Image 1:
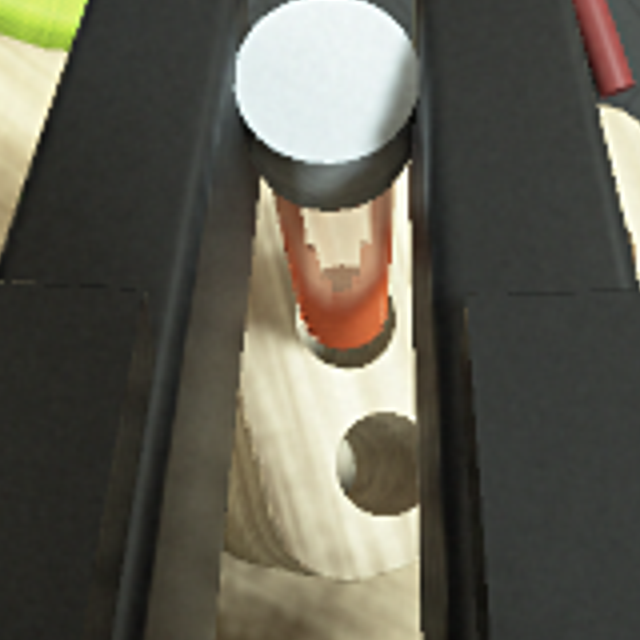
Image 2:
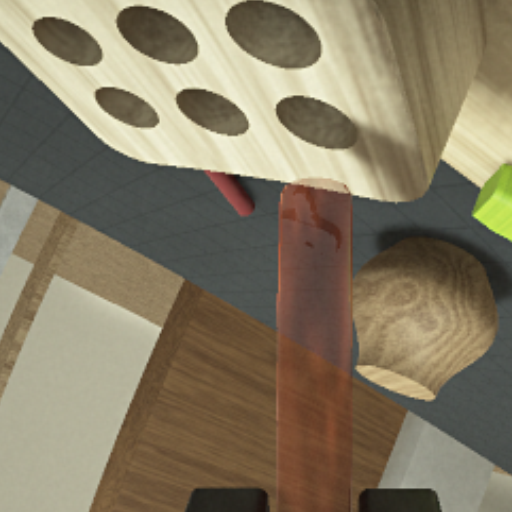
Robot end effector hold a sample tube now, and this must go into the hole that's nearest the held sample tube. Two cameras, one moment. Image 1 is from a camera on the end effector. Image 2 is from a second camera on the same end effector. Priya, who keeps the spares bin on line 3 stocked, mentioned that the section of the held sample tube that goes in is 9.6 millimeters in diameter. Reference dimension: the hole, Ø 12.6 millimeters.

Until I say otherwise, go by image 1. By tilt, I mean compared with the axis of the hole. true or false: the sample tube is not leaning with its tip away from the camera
false

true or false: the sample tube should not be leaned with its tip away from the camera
true

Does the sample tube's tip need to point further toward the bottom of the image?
No

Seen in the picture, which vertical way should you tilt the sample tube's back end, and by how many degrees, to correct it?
Down, 13°

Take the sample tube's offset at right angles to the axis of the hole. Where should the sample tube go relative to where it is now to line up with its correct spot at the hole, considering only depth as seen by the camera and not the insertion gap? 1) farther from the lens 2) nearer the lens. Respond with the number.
1
